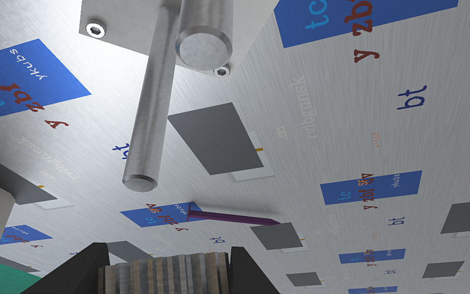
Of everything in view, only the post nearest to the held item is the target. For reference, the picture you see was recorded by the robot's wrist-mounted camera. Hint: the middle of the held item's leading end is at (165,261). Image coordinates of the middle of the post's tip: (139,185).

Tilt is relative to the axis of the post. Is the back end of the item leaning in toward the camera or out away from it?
away
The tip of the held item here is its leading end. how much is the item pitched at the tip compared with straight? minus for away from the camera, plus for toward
+12°
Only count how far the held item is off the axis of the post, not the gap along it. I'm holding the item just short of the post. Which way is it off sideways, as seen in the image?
Right.
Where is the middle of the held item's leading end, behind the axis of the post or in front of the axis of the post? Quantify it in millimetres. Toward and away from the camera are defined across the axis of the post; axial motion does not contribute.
6.4 mm behind
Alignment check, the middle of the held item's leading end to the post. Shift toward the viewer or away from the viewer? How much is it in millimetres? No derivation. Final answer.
6.4 mm toward
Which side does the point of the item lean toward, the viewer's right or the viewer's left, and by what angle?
The viewer's left, 11°
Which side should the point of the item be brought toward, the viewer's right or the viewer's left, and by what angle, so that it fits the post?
The viewer's right, 11°
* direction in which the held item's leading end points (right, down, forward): [-0.13, -0.93, 0.35]
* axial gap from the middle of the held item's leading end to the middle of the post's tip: 14.6 mm
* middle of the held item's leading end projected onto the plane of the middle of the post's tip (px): (172,201)
